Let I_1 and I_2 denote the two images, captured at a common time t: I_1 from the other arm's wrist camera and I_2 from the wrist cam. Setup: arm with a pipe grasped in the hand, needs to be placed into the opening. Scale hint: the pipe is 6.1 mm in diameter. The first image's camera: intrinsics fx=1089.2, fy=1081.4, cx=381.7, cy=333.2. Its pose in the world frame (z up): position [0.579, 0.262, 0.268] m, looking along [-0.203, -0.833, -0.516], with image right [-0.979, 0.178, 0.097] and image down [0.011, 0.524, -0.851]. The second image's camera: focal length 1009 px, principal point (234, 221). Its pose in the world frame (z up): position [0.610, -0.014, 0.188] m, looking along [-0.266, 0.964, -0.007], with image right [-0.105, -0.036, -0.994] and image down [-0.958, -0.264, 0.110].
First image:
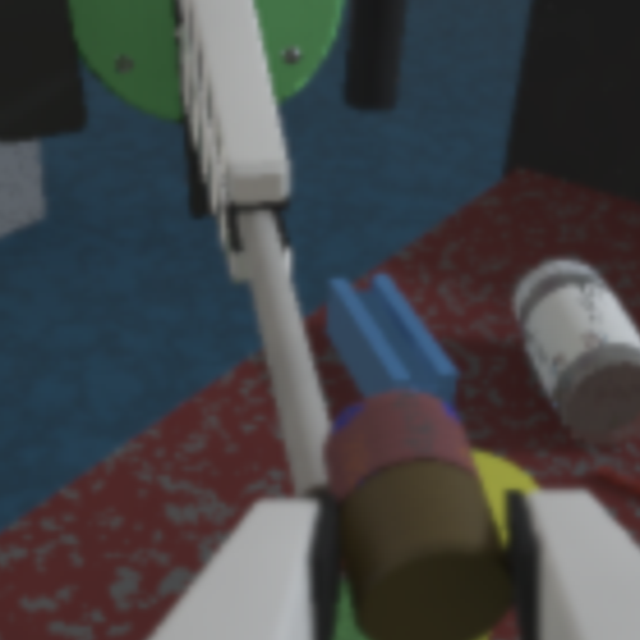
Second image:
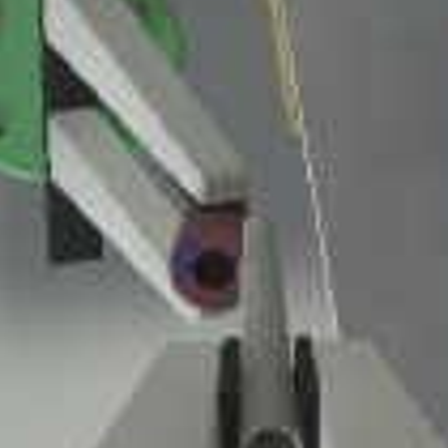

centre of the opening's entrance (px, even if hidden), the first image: (393, 446)
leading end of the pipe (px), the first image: (323, 501)
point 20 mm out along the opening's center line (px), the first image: (365, 347)
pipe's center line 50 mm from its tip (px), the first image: (271, 285)
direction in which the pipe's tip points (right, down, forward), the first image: [0.21, 0.56, -0.80]
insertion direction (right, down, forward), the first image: [0.17, 0.57, -0.80]
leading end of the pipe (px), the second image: (259, 228)
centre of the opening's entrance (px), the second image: (213, 269)
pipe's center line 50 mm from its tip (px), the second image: (264, 318)
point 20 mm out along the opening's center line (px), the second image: (208, 307)
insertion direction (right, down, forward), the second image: [0.02, -0.27, 0.96]
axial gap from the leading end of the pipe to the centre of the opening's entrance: 1 mm
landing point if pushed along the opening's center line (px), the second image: (259, 227)
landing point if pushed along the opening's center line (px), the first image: (324, 506)

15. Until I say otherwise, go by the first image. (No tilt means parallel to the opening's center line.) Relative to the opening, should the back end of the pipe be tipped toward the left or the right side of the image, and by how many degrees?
Toward the right side, 2 degrees

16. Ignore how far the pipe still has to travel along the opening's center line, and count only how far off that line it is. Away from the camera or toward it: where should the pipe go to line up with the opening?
Toward it

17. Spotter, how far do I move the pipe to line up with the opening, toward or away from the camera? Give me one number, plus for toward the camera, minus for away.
+7 mm
